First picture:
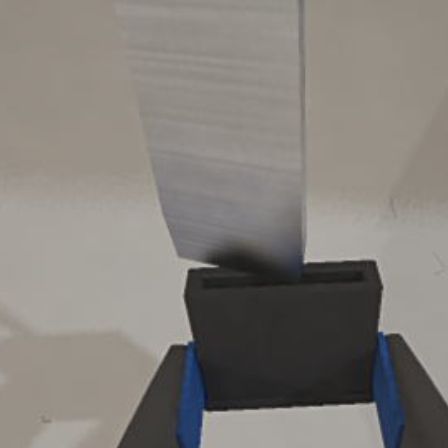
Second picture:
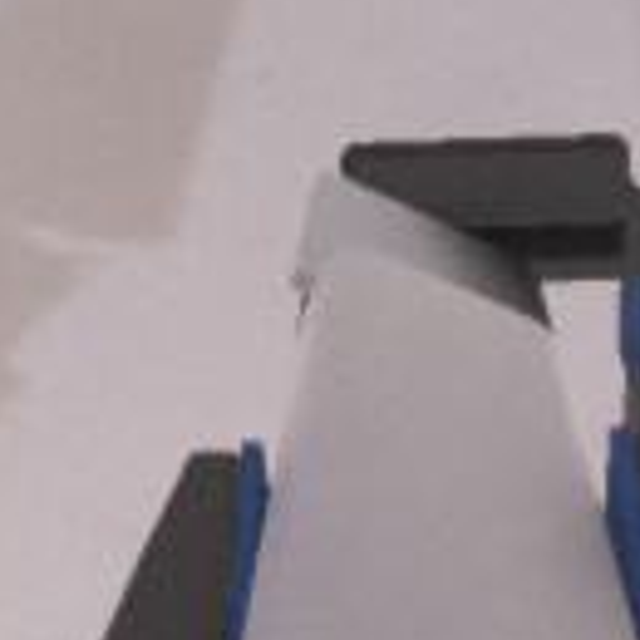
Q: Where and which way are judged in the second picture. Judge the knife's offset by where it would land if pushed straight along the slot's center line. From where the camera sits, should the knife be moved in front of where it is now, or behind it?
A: behind
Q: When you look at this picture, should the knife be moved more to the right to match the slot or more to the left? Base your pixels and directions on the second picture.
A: right
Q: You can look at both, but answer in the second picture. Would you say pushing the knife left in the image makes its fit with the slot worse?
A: Yes
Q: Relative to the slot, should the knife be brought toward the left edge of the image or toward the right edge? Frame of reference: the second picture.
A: It should be brought toward the right edge.
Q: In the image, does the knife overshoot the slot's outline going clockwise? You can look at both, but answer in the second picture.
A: Yes.
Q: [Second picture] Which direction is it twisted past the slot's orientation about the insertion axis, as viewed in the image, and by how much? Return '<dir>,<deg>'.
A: clockwise,26
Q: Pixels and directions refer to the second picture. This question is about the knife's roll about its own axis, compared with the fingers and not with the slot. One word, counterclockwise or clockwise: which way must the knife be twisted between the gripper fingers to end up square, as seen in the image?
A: counterclockwise
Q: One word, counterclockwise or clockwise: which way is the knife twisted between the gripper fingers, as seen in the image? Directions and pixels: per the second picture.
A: clockwise
